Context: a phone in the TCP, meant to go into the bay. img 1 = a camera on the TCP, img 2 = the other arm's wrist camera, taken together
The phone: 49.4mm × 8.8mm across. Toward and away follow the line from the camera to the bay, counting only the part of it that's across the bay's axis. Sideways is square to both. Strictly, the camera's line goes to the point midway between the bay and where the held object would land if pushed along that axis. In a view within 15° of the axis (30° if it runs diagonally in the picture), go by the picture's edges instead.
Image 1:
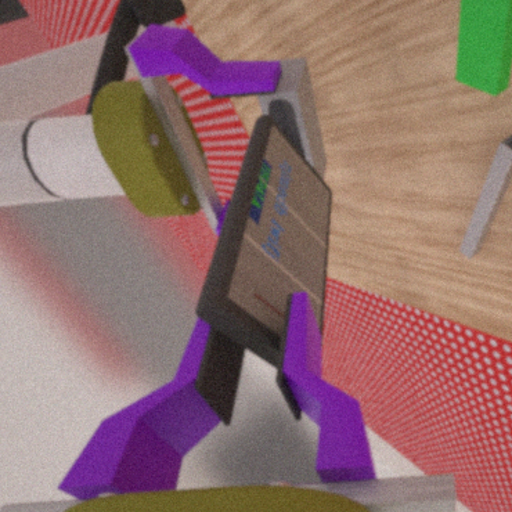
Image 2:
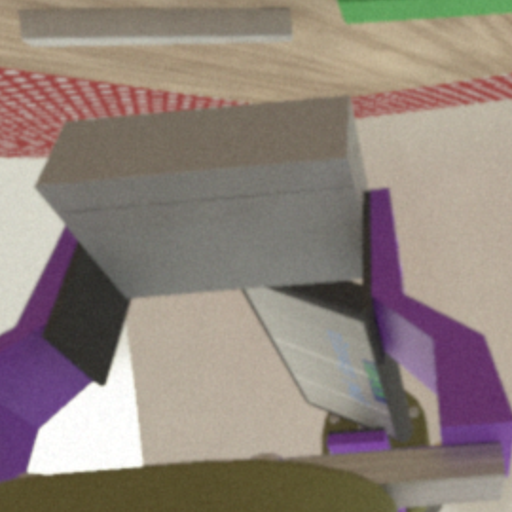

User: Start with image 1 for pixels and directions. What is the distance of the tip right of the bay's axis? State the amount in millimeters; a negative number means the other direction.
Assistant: +3.0

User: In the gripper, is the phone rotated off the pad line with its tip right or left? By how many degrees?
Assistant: 0°

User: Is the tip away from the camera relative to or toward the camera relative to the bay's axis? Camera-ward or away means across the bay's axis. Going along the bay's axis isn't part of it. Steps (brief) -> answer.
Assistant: Image 1: tip at (296, 159), bay at (292, 151)
Image 2: tip at (302, 277), bay at (255, 256)
Let g be the gap along the axis, d the offset away from image 1's camera, and s the offset to the right in image 1
s ≈ 3.0 mm
In image 1 it looks 2.8 mm out along the axis: 0.53 g + 0.85 d - 0.01 s = 2.8
In image 2 it looks 10.7 mm out along the axis: 0.65 g - 0.76 s = 10.7
Solving: g = 20.0 mm, d = -9.1 mm
Answer: toward

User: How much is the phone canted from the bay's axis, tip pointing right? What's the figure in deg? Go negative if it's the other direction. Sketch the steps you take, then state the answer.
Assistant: Tip at (296, 159)
50 mm back along its center line: (284, 229)
If it were straight, that would be at (279, 229)
The difference has a component of 4.7 px right
At about 2.65 px/mm, that's 4.7 / 2.65 = 1.8 mm
Its rear end leans asin(1.8 / 50) = 2° that way, so its tip points left
Answer: -2

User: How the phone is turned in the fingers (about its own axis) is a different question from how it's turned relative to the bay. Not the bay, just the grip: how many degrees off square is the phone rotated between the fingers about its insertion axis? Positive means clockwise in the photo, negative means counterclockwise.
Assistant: -26°

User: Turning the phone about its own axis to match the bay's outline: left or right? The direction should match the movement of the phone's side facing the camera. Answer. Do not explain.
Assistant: right

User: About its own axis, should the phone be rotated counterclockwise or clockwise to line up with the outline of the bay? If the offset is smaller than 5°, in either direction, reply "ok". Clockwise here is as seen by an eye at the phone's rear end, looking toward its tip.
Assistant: clockwise
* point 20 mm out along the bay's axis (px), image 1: (286, 173)
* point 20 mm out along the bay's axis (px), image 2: (275, 300)
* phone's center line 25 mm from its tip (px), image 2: (319, 320)
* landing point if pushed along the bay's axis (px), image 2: (284, 233)
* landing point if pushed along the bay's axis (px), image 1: (301, 138)
